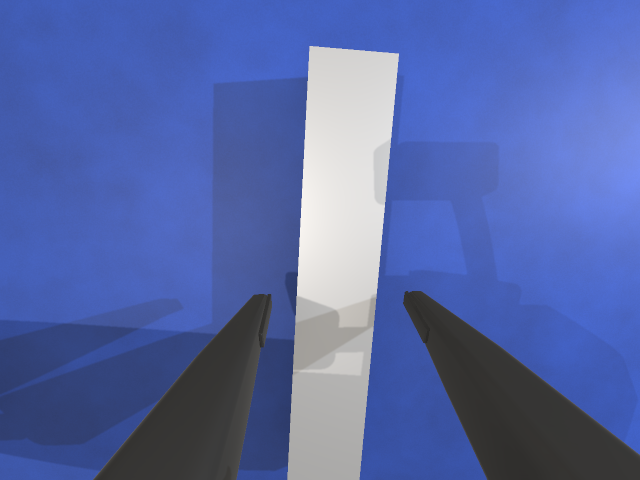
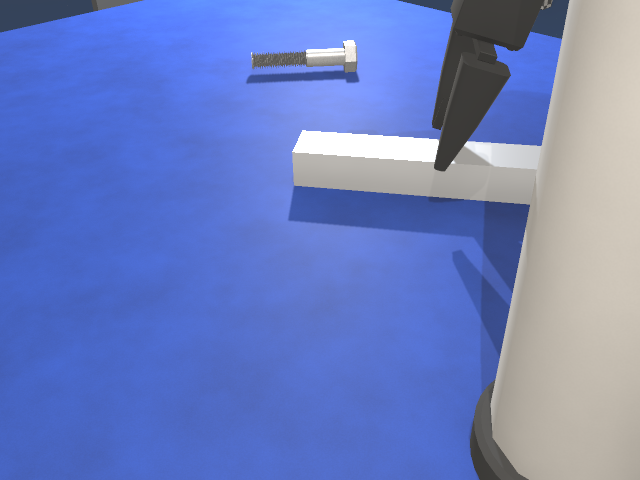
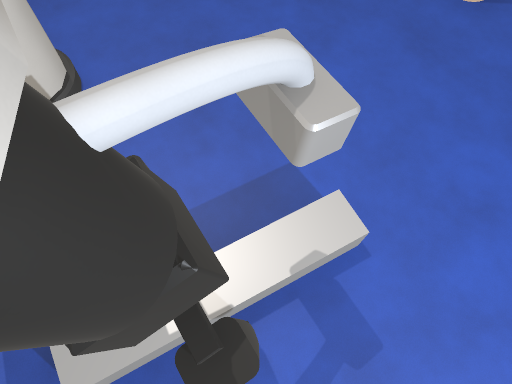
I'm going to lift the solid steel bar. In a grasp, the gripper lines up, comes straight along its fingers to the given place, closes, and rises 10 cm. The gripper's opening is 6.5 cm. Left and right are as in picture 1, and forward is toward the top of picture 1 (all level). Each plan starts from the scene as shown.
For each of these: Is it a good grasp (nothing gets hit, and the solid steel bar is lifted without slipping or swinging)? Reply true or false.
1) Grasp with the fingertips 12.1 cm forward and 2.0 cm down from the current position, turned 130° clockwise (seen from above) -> false
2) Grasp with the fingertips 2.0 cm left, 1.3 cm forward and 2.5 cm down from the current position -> false
